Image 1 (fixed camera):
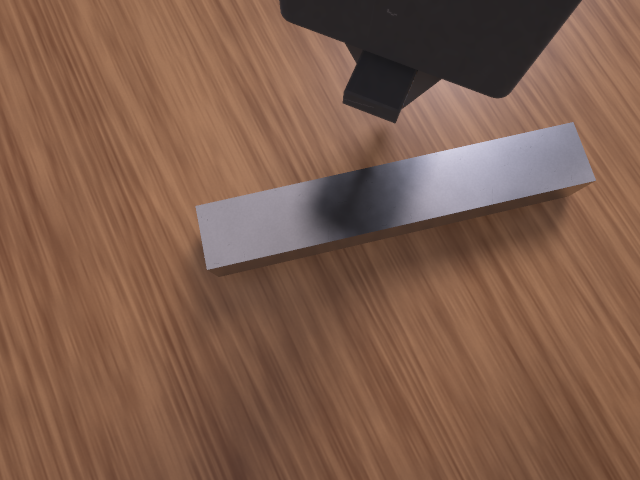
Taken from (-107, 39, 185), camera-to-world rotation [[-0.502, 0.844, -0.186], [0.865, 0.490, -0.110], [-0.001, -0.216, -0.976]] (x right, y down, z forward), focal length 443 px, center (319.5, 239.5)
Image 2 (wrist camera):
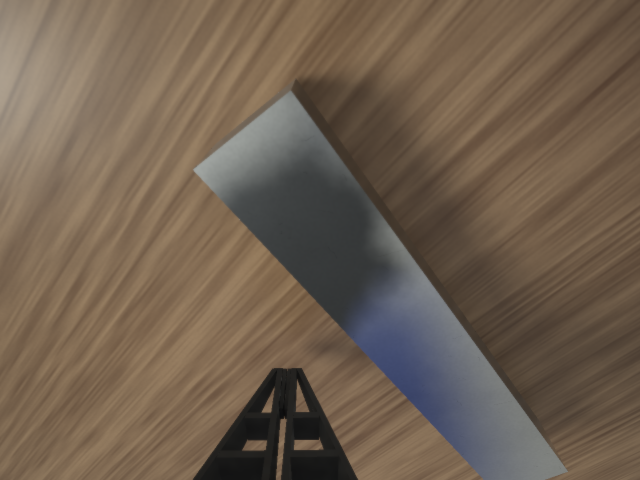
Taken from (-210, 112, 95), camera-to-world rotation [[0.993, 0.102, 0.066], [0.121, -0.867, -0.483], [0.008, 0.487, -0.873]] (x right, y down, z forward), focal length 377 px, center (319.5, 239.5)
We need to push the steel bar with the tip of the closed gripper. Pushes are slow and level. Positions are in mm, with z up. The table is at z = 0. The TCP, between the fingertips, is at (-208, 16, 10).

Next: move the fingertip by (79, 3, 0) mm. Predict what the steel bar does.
It slides, and turns counterclockwise by about 25° (seen from above).

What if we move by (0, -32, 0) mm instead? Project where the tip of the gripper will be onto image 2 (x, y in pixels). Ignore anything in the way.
(280, 435)
